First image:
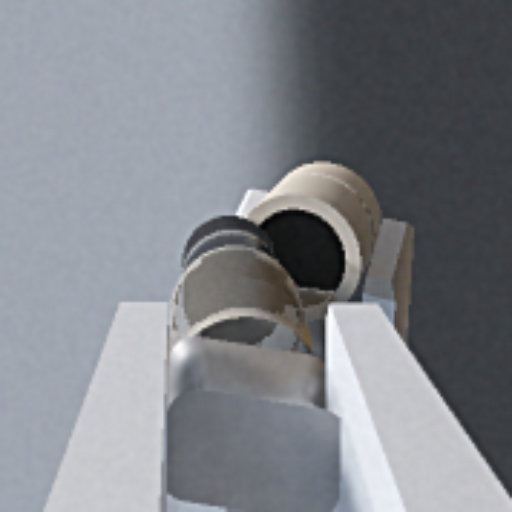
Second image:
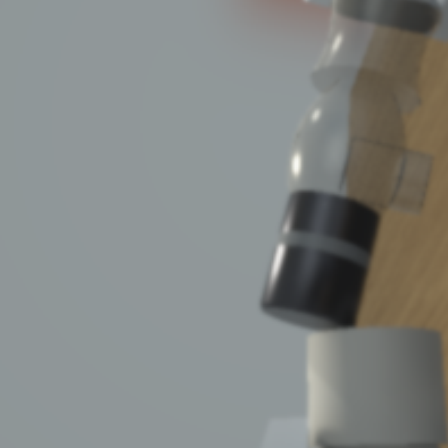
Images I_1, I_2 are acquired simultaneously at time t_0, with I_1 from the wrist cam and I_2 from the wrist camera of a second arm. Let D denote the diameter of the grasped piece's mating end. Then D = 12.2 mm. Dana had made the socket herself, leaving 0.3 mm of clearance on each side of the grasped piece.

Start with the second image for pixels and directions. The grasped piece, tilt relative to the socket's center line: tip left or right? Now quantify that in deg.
left, 15.7 degrees
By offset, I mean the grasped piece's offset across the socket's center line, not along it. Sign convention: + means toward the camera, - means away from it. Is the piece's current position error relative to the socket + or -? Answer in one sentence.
The error is +.
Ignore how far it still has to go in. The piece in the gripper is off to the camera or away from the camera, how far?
To the camera, 2 mm.
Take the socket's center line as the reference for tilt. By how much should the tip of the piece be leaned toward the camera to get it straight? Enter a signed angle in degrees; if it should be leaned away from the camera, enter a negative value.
-1.5°
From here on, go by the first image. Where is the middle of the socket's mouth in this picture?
[296, 258]
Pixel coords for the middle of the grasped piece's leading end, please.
[229, 260]
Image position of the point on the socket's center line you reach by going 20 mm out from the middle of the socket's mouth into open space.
[264, 303]
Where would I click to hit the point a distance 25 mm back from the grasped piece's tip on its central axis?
[237, 326]
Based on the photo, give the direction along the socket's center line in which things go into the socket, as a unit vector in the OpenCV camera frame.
[0.28, -0.01, 0.96]
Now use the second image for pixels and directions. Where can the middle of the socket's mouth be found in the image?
[374, 335]
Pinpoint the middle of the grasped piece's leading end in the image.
[306, 321]
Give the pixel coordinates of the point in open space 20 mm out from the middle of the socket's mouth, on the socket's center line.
[367, 180]
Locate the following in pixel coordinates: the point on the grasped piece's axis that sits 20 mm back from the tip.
[344, 171]
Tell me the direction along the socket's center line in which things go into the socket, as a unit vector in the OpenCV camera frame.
[0.02, 0.94, -0.33]
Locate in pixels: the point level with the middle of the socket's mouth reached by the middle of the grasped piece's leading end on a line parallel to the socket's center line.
[306, 335]
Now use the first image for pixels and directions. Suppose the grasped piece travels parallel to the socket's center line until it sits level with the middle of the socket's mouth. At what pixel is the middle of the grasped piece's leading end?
[232, 257]
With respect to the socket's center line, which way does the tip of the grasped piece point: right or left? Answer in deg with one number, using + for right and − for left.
-15.7
